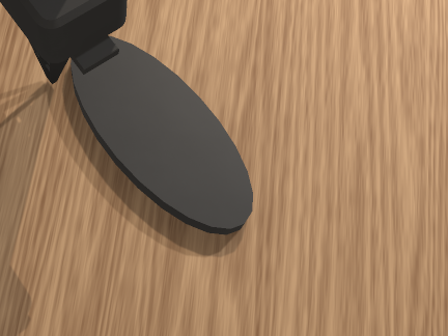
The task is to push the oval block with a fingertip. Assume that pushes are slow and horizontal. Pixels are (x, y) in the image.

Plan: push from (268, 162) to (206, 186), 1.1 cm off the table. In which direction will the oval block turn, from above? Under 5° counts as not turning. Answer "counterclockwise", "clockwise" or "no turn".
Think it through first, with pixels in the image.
In the image, it goes mostly left.
The center of mass is at (157, 130).
The push's line passes below the center of mass.
Pushing left, below the center of mass, turns it clockwise.
Answer: clockwise
